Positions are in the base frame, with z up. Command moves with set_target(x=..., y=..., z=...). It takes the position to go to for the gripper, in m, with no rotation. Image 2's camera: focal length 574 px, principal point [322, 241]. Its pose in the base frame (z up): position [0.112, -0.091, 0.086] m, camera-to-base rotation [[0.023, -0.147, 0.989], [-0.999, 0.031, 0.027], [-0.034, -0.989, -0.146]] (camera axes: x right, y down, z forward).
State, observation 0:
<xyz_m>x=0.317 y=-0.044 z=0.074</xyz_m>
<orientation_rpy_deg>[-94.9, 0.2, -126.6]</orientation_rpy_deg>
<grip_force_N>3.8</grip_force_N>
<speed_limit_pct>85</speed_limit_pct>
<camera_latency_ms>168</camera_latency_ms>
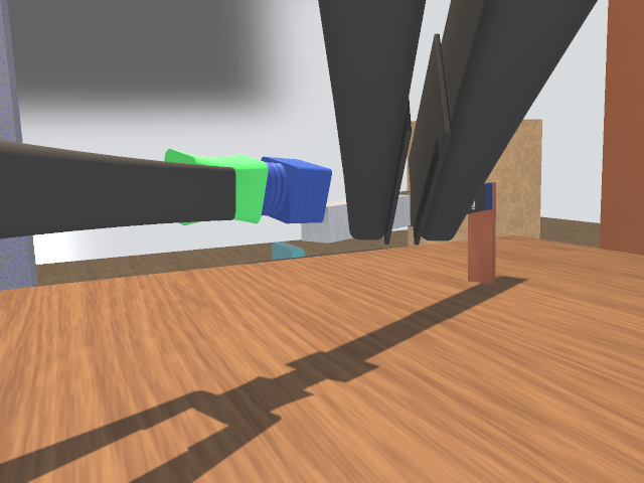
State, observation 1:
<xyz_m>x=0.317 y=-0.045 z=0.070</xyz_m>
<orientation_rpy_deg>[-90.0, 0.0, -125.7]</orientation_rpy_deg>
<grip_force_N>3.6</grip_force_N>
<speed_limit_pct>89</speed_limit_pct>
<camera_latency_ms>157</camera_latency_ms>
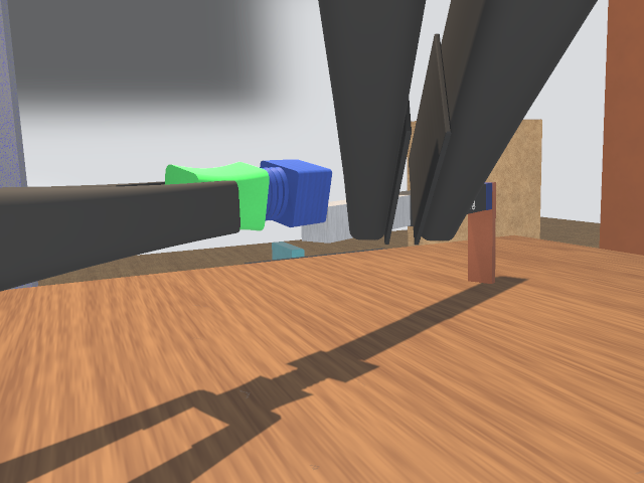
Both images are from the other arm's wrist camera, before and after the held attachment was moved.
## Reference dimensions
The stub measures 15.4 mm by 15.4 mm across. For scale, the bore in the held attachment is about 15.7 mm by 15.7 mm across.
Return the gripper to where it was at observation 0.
set_target(x=0.317, y=-0.044, z=0.074)
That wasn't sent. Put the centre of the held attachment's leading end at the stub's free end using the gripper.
set_target(x=0.318, y=-0.046, z=0.056)
